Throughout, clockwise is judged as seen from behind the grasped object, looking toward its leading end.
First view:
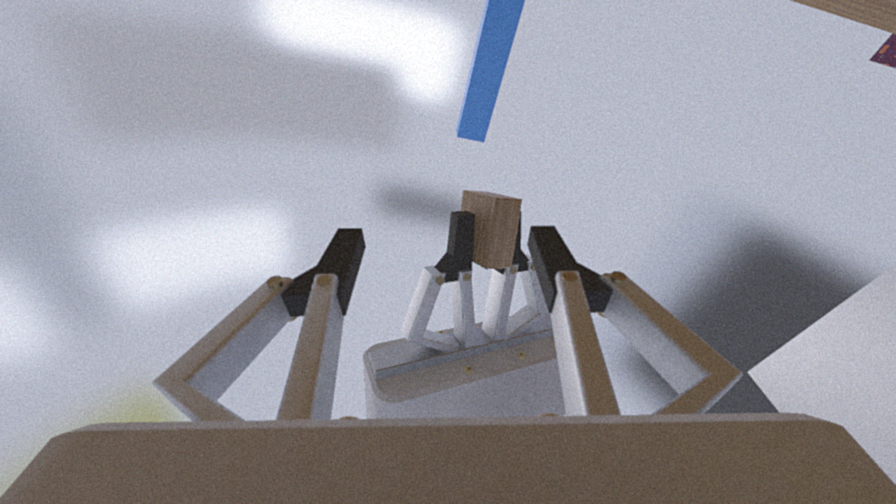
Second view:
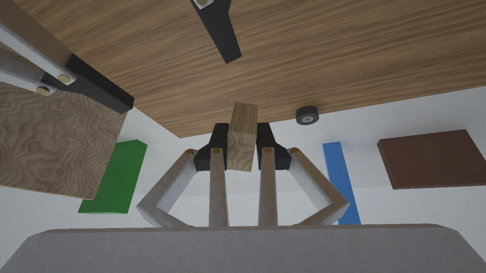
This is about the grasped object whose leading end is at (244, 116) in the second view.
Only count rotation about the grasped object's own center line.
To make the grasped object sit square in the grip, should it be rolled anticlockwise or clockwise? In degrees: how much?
5 degrees clockwise

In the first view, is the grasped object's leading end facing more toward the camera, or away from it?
toward
